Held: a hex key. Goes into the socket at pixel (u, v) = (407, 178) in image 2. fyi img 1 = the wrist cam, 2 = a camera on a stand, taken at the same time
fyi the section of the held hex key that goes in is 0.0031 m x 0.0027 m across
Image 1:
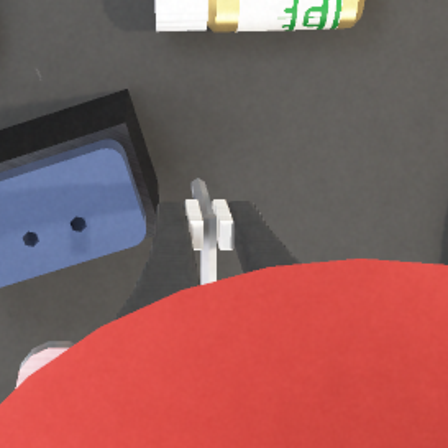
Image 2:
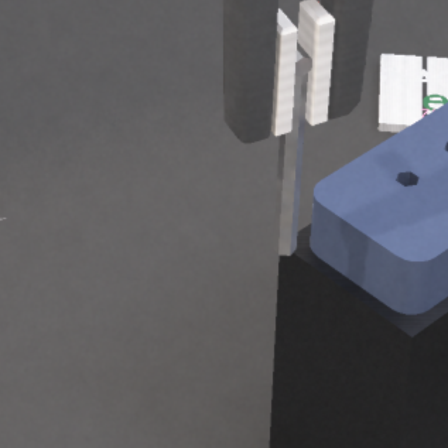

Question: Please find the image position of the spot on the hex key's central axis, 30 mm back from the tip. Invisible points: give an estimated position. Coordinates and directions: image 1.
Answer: (208,222)
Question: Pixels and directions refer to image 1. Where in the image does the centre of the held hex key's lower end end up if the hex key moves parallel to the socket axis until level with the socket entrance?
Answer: (197,181)
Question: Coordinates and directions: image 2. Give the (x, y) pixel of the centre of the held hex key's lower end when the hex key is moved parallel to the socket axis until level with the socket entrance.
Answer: (283,265)
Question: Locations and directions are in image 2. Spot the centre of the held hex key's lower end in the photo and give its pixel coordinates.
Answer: (284,249)
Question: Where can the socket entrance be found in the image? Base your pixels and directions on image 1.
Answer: (78,224)
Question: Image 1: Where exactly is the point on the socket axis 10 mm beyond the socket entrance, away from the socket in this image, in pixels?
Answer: (75,238)
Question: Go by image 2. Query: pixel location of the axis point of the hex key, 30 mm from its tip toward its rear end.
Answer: (295,71)
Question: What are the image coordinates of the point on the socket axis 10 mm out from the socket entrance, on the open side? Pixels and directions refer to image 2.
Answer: (413,124)
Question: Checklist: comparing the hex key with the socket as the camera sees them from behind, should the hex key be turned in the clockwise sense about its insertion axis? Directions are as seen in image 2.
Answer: No
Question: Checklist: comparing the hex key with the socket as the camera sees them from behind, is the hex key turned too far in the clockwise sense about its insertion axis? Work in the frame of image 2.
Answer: Yes
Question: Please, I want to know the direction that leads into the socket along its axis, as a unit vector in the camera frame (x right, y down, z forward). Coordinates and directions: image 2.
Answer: [0.00, 0.80, 0.60]
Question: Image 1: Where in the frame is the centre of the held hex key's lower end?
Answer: (197,185)
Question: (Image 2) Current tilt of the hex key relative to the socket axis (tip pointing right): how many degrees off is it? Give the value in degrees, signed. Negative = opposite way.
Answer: 0
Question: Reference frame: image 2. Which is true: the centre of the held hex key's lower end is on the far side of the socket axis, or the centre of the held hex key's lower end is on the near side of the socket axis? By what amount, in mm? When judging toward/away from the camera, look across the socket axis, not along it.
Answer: Near side, 21 mm
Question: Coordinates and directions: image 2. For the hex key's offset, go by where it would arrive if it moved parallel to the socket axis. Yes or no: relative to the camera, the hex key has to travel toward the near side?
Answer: No
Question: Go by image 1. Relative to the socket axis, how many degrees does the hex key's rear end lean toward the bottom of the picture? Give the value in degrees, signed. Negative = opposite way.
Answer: -1
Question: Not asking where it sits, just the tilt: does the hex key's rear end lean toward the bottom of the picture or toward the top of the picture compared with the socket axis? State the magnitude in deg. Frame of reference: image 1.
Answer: Up, 1°
